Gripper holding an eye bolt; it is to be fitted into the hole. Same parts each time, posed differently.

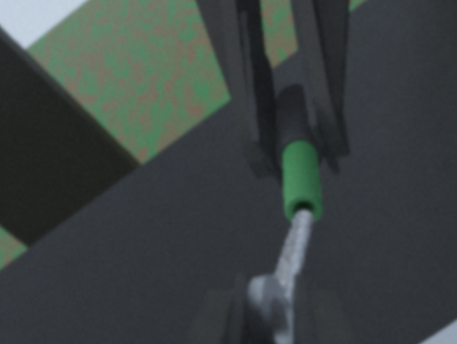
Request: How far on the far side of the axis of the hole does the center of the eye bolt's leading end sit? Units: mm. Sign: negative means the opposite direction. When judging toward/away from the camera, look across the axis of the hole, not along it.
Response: 0
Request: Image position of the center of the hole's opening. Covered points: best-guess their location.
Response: (303, 210)

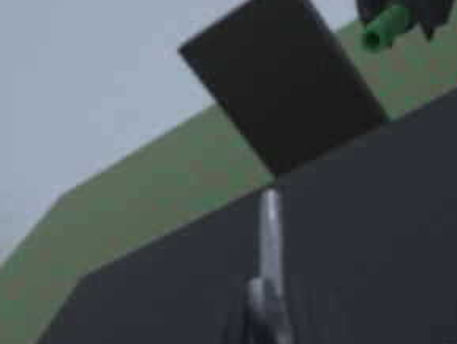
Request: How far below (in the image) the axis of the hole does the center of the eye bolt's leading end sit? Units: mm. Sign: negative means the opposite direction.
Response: +9
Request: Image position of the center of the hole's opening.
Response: (372, 40)
